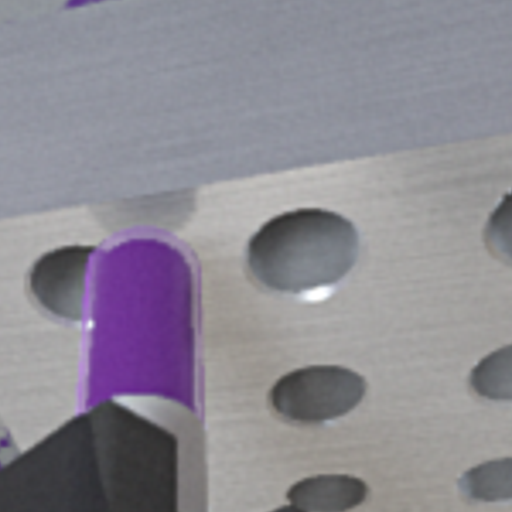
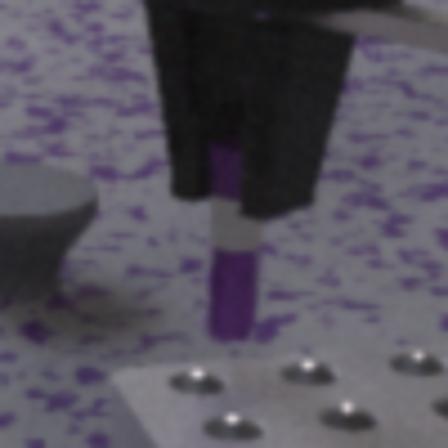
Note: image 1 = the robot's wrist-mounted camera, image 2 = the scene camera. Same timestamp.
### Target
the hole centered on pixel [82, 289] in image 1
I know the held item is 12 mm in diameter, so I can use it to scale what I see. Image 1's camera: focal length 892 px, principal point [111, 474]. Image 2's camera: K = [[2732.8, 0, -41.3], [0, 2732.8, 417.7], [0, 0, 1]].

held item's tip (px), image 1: [143, 267]
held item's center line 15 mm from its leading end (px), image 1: [141, 375]
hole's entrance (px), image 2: [199, 383]
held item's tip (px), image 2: [230, 337]
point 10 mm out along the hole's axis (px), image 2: [200, 341]
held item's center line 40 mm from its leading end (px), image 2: [240, 166]
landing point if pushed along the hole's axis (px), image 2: [229, 366]
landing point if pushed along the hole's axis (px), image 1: [145, 223]

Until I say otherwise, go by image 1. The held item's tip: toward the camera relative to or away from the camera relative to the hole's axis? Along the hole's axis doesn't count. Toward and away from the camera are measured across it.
toward

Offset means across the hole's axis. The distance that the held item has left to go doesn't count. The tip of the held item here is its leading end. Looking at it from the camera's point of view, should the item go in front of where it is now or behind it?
behind
